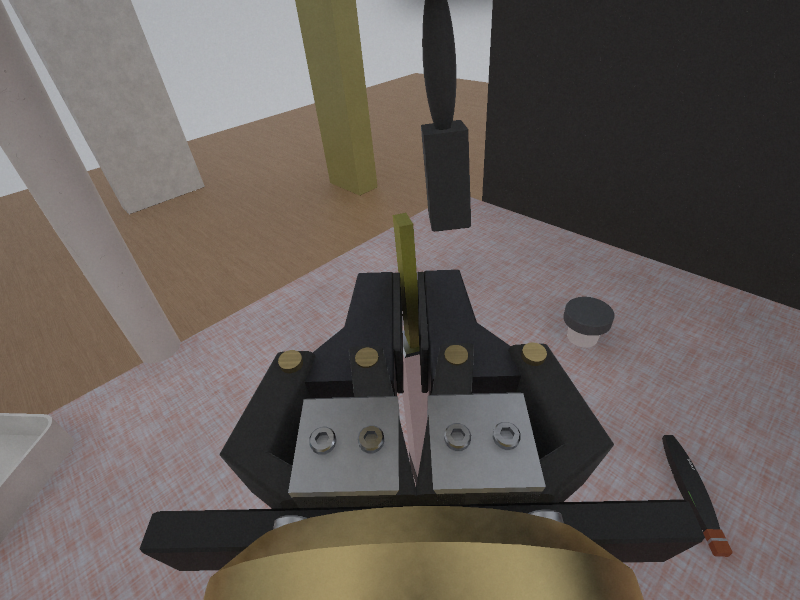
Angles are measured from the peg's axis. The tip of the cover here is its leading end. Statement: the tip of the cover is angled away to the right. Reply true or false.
true
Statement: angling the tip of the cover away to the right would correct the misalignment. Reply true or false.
false
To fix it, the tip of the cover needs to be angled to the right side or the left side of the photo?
It needs to be angled to the left side.
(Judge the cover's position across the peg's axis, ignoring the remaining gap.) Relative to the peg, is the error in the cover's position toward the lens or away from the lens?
Toward the lens
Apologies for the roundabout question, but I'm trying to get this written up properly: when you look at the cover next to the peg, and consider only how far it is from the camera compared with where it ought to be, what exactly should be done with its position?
Move it farther from the camera
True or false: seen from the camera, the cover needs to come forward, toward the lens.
False
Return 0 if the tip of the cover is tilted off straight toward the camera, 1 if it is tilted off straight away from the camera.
0
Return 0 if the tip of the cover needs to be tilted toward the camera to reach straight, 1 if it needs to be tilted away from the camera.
1
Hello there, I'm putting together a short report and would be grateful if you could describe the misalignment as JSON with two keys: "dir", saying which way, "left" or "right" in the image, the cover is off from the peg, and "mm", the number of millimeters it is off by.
{"dir": "right", "mm": 10.0}
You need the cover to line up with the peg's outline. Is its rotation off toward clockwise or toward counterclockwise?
It's off toward clockwise.
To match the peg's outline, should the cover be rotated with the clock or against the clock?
against
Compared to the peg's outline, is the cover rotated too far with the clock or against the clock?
with
